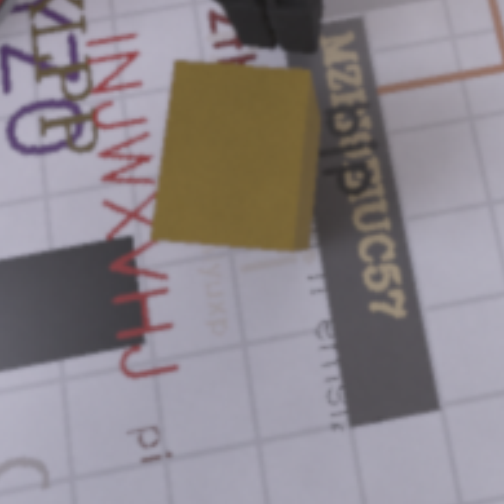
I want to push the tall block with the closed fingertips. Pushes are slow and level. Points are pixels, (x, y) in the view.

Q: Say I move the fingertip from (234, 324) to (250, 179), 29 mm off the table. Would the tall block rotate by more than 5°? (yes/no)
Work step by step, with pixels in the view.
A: In the view, it goes mostly up.
The center of mass is at (251, 168).
The push's line passes through the center of mass.
Pushing up, through the center of mass, slides it with almost no turn.
Answer: no
